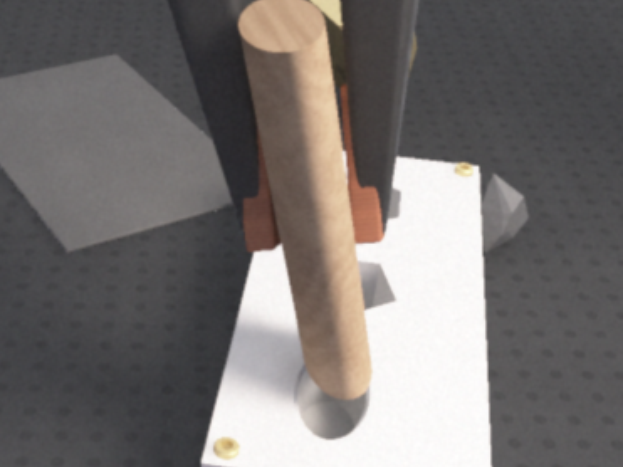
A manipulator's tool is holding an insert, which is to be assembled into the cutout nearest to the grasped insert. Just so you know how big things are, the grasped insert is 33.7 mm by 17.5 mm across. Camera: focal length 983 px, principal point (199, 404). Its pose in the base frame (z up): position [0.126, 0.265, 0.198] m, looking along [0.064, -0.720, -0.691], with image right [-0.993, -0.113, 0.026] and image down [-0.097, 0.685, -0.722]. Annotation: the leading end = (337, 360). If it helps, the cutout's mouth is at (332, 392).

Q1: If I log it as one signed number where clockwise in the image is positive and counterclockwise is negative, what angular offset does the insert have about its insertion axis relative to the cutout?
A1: -19.4°

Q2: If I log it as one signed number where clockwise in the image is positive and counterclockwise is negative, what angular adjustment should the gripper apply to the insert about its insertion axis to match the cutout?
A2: 19.4°
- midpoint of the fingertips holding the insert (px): (316, 244)
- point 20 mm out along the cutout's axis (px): (341, 335)
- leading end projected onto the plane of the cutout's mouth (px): (334, 377)

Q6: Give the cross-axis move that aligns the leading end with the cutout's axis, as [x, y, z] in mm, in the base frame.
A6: [0.5, 6.4, 0.0]
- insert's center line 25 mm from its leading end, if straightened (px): (349, 287)
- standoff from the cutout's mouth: 6.1 mm
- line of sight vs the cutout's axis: 47.7 deg

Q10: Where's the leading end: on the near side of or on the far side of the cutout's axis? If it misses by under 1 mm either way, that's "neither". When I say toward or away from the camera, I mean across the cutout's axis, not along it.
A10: far side

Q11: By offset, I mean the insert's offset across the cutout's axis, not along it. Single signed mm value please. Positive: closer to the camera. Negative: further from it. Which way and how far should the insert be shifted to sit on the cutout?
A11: 6.4

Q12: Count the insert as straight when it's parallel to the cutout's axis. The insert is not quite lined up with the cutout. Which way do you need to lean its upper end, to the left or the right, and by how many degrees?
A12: To the right, 14.3°

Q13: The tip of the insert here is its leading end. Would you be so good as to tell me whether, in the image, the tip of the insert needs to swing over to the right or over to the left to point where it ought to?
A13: It needs to swing 14.3° over to the left.

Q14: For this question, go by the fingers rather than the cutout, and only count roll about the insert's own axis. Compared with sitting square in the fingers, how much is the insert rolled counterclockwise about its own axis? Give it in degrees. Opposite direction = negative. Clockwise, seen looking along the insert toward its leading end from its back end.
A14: 20.4
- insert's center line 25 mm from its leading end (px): (324, 286)
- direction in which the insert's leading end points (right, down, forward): [0.22, 0.74, 0.64]

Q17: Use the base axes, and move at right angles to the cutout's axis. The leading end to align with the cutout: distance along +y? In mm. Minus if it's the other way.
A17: 6.4
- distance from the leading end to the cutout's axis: 6.4 mm
